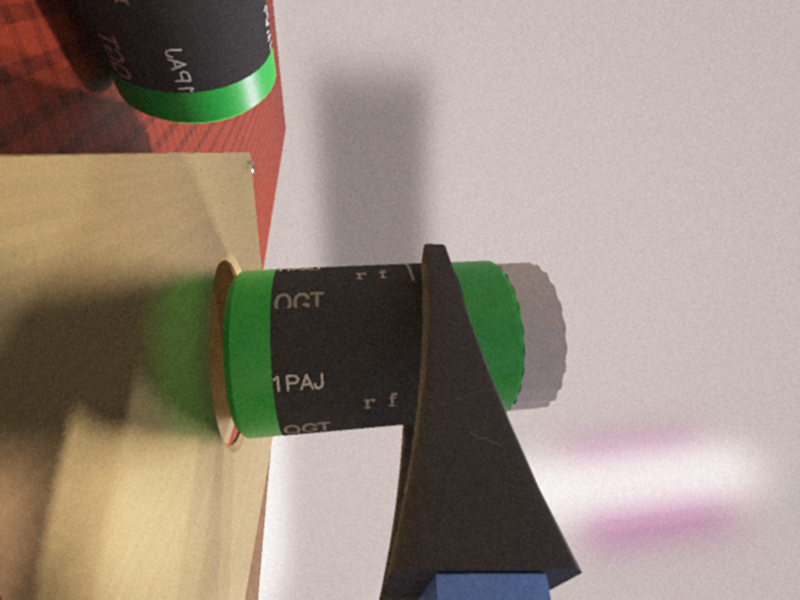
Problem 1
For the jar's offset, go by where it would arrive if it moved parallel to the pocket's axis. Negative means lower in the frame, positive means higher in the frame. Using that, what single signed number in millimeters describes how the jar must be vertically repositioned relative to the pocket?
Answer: +1 mm
